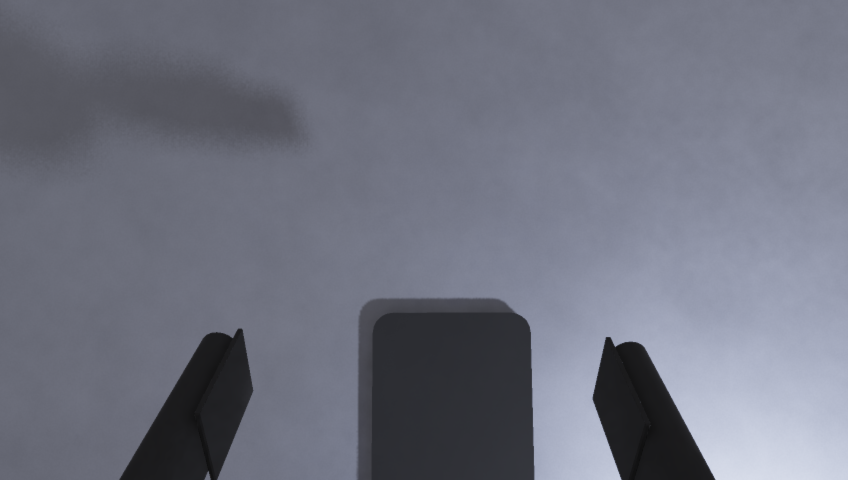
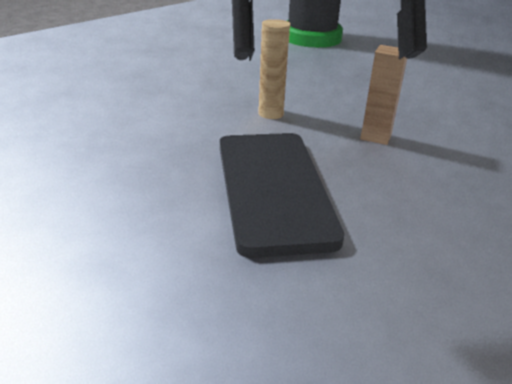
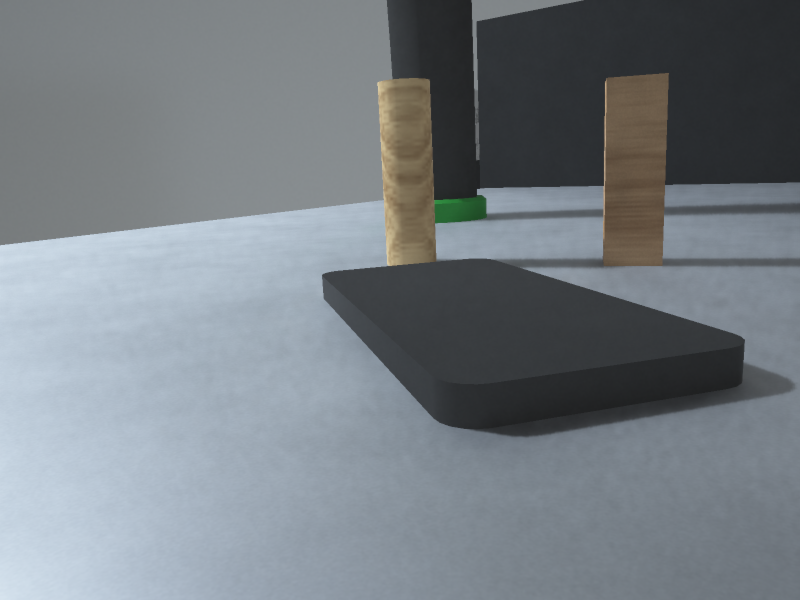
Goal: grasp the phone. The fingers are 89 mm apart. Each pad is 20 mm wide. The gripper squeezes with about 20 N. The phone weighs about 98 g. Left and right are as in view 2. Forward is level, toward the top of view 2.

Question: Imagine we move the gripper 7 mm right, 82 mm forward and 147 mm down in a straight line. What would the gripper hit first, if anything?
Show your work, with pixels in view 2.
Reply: Path of the gripper's tip: [330, 55] to [307, 189]
Height above the table: 140 mm to -8 mm
After 142 mm, a finger hits the phone at [253, 177].
Answer: The phone
